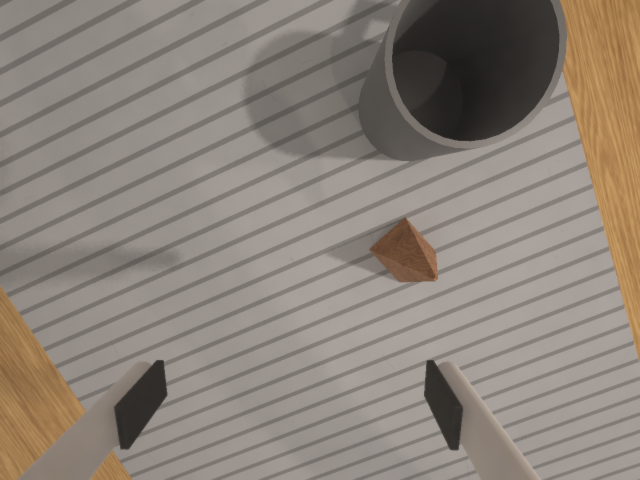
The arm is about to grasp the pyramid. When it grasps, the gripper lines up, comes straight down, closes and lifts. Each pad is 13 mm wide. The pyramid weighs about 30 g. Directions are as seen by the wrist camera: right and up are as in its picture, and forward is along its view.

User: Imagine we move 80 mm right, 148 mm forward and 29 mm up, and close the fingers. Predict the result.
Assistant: It's held firmly, and lifts cleanly.

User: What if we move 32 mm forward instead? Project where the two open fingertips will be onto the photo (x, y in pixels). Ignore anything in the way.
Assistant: [205, 342] and [398, 342]

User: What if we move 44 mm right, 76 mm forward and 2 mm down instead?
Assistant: [311, 320] and [455, 320]

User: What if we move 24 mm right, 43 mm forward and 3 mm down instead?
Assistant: [266, 342] and [445, 342]

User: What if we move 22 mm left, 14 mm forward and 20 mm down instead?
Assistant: [125, 416] and [351, 416]

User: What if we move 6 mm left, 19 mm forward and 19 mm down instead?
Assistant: [174, 404] and [390, 405]

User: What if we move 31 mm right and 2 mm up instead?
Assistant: [263, 372] and [522, 372]

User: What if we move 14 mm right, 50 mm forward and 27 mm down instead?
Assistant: [248, 385] and [418, 385]
